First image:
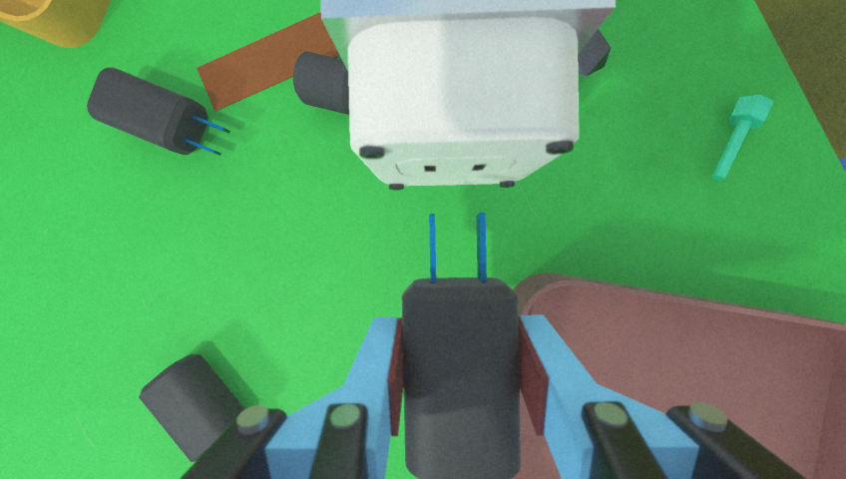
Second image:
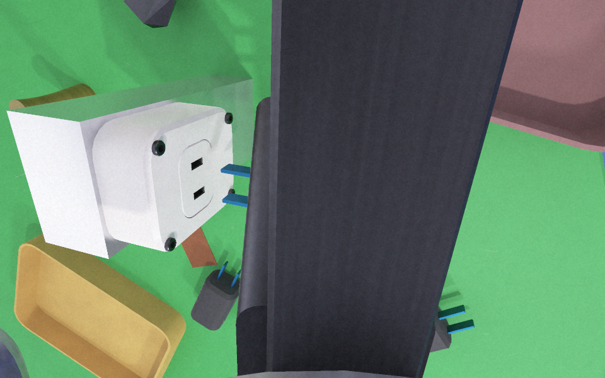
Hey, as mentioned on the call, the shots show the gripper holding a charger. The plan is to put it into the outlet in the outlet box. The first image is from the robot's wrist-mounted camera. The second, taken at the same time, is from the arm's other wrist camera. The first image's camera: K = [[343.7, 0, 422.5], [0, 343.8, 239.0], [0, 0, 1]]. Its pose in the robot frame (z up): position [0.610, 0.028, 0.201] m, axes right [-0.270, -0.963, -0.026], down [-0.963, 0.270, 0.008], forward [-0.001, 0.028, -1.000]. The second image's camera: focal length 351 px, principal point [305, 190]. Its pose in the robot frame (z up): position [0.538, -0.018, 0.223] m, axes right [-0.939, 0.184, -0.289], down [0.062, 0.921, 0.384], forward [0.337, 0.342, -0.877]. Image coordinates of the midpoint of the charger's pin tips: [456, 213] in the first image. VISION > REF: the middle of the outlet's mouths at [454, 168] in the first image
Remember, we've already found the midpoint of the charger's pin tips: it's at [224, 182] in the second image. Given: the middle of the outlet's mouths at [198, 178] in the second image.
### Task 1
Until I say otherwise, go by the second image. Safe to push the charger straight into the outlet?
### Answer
Yes. It's lined up and straight, so push it straight in.

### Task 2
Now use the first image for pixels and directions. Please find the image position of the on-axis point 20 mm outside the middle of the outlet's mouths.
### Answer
[455, 244]

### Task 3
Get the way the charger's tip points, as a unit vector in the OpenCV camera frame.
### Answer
[-0.02, -1.00, -0.01]

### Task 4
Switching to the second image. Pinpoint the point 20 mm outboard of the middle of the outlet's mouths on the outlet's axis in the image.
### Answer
[243, 187]

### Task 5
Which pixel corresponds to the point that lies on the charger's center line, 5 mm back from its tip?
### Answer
[236, 185]

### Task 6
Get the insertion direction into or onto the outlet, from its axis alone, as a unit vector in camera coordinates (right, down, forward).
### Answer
[-0.96, -0.17, 0.24]

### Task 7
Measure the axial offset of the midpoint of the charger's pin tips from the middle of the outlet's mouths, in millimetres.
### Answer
12 mm

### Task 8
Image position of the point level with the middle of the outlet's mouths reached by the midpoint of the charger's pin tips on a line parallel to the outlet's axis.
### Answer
[198, 178]

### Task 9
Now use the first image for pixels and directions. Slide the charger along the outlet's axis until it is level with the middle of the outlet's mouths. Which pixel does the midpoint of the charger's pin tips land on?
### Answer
[455, 168]

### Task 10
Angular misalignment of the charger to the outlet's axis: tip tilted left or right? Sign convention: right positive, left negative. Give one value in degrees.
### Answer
0
